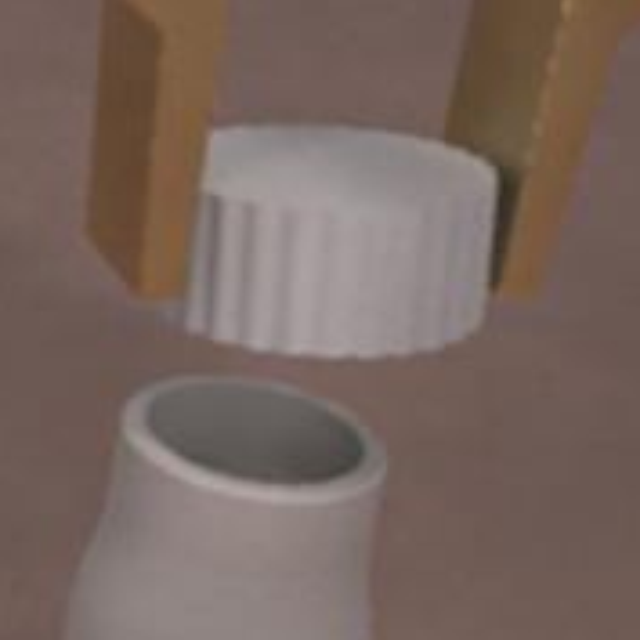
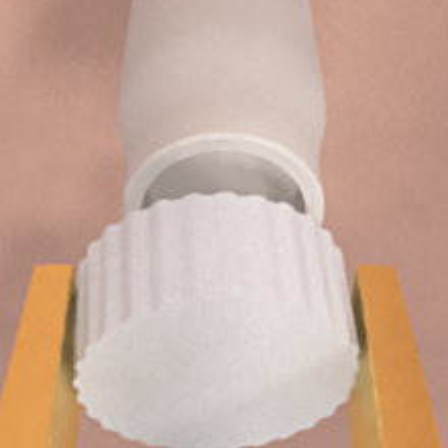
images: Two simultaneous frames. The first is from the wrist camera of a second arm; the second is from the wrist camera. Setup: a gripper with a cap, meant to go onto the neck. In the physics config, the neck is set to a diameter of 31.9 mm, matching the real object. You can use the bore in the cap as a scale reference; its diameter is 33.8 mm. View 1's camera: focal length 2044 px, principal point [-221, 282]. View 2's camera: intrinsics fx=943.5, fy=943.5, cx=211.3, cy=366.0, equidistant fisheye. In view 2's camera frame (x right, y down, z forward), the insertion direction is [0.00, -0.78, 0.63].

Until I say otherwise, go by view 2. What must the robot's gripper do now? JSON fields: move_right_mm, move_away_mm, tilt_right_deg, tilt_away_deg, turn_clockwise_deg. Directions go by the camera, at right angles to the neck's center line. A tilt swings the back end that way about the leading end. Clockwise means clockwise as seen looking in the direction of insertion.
{"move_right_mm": 1.9, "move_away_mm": 4.0, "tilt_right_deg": -4, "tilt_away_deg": -6, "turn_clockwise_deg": 0}
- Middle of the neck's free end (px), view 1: [254, 431]
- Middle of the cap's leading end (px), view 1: [311, 301]
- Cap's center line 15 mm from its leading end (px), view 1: [320, 175]
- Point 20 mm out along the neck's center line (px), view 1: [282, 280]
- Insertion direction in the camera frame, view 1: [-0.07, 0.91, 0.40]
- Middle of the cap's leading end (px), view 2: [210, 285]
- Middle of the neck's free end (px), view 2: [223, 215]
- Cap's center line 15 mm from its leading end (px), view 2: [217, 375]
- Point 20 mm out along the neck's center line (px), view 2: [224, 308]
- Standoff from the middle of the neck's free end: 19.1 mm
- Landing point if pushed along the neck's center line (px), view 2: [210, 196]
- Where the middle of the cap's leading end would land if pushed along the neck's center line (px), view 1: [282, 447]
